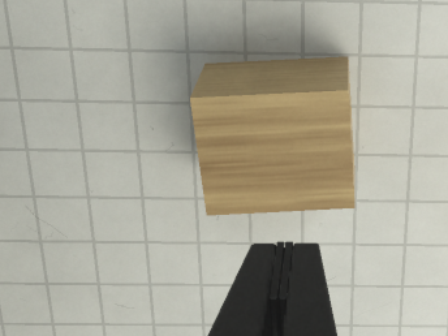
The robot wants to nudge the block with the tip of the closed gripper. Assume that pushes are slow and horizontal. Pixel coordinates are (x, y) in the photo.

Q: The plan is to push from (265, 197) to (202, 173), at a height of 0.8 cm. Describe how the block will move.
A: It slides, and turns clockwise by about 15° (seen from above).

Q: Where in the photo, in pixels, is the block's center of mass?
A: (278, 134)

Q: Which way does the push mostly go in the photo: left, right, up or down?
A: left
